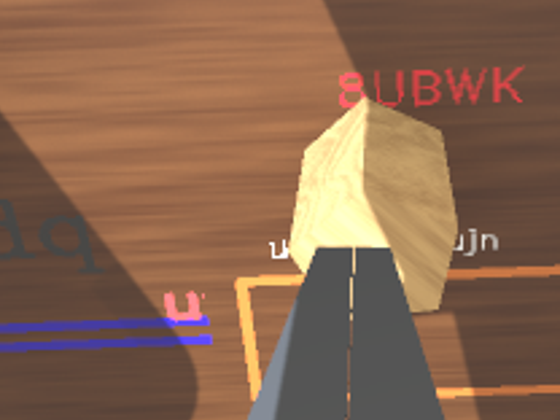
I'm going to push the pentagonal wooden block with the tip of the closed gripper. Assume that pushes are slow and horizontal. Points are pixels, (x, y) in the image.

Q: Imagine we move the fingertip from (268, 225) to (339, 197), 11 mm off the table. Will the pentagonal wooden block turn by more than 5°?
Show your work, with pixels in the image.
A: In the image, it goes mostly right.
The center of mass is at (376, 205). Projected to the push's height, it's at (376, 181).
The push's line passes through the center of mass.
Pushing right, through the center of mass, slides it with almost no turn.
Answer: No
